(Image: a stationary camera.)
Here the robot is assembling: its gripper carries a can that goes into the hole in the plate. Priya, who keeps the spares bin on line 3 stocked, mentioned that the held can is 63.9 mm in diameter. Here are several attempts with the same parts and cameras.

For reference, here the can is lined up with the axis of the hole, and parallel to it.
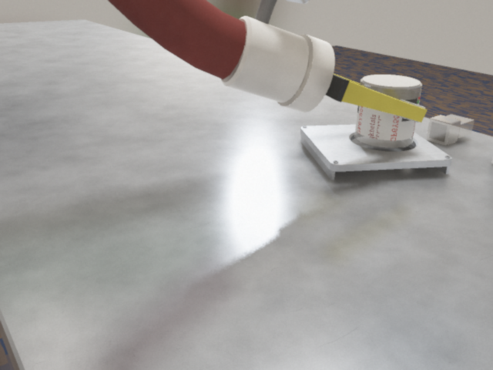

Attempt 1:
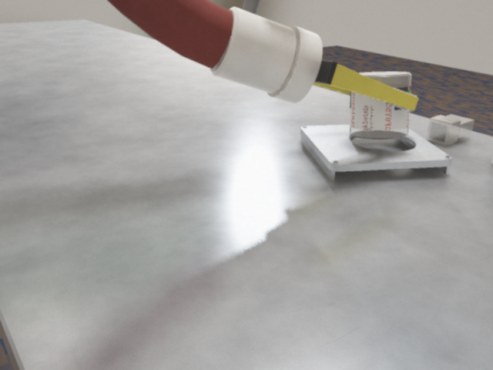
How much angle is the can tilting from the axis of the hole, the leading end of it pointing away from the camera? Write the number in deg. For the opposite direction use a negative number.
-7.7

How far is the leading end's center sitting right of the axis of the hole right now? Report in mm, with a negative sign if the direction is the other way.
-5.7

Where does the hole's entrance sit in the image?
[383, 139]

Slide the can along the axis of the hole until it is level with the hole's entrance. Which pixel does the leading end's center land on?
[377, 140]

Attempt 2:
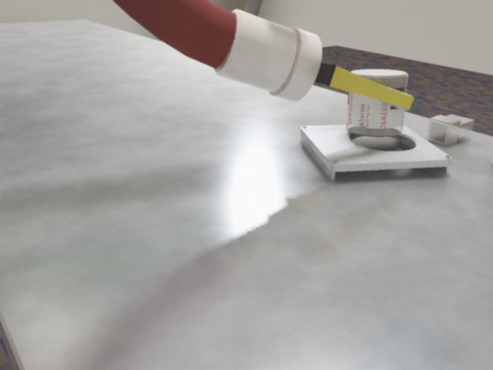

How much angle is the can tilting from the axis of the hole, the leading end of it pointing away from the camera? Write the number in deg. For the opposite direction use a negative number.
-4.3

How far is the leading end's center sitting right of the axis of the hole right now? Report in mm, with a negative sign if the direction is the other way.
-11.4

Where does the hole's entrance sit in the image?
[383, 139]

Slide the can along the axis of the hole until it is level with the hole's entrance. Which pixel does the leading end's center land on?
[373, 133]

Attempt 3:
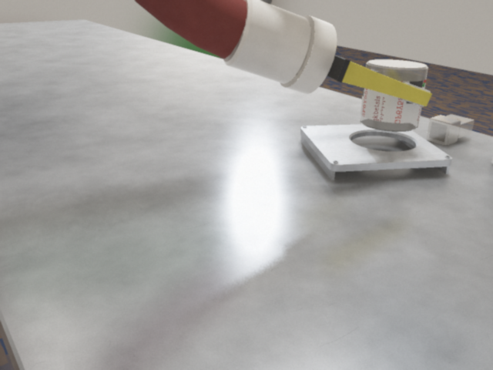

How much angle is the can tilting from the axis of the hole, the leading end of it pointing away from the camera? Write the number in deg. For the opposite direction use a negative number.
-2.8

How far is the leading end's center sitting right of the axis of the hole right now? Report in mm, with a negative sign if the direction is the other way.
3.3

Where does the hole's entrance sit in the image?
[383, 139]

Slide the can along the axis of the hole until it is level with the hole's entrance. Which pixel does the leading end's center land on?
[386, 139]

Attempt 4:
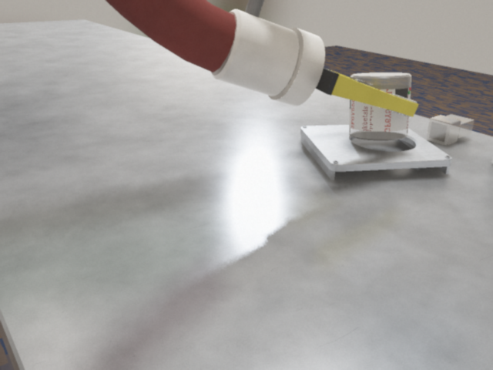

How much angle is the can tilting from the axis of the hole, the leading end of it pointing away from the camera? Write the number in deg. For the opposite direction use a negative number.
-7.5

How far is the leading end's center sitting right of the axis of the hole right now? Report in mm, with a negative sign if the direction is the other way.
-6.2

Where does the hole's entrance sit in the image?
[383, 139]

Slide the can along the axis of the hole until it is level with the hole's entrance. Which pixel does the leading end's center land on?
[377, 140]

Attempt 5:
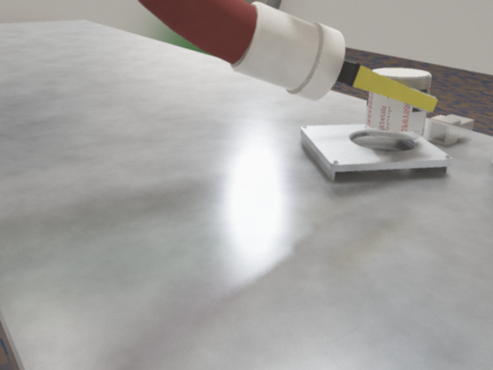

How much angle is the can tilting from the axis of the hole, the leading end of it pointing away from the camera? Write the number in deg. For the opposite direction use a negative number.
-2.3

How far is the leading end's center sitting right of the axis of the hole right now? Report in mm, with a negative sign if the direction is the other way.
10.0

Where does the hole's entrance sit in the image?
[383, 139]

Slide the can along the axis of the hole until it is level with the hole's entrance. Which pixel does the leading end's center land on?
[392, 140]
